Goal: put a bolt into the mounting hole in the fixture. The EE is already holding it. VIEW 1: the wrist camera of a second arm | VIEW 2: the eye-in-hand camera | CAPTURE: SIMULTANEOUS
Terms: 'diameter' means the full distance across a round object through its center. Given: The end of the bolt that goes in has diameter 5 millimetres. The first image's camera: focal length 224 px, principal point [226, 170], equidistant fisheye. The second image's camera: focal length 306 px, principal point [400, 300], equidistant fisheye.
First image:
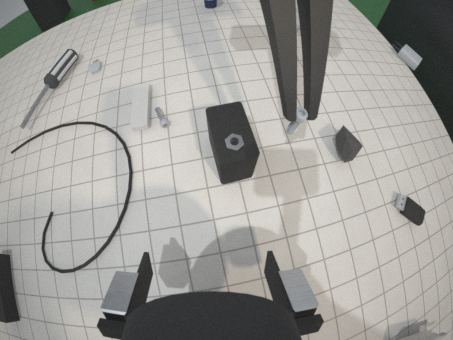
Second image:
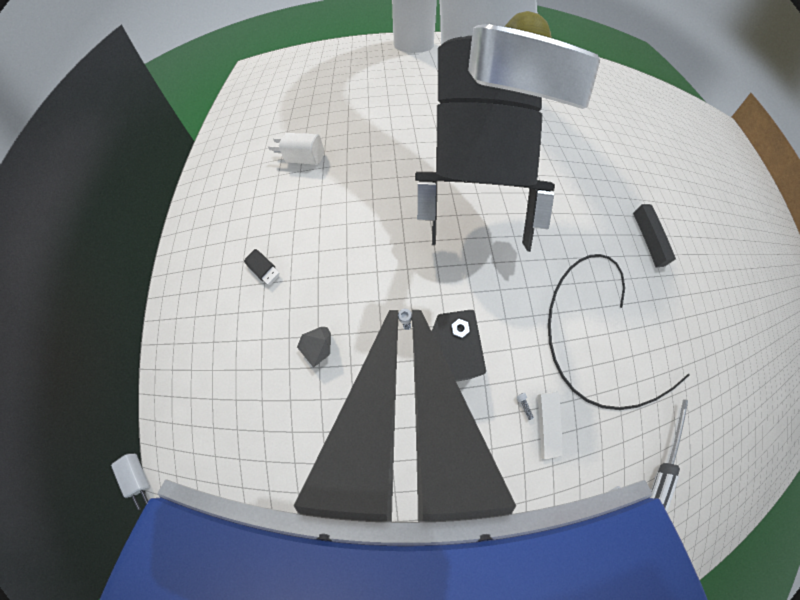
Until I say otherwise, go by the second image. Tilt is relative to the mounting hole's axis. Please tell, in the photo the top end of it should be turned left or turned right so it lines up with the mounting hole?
right

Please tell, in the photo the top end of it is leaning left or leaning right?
left

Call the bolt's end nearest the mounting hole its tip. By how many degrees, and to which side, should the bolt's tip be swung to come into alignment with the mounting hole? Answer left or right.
4 degrees, left

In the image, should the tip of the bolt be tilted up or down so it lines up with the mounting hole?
up

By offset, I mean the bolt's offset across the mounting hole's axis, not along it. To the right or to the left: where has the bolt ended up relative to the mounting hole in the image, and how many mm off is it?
To the left, 34.2 mm
